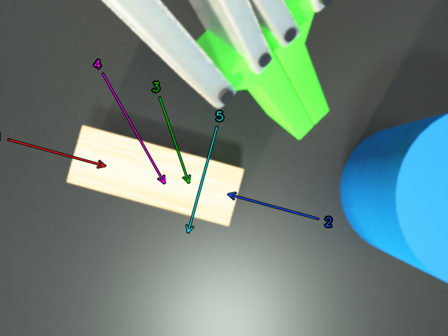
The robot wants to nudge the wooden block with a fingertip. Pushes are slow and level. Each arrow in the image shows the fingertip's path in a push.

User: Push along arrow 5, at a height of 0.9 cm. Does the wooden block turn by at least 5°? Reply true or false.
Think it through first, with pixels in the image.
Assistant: The push goes from (216, 126) to (188, 232).
In the image, it goes mostly down.
The center of mass is at (159, 175).
The push's line passes right of the center of mass.
Pushing down, right of the center of mass, turns it clockwise.
Answer: true
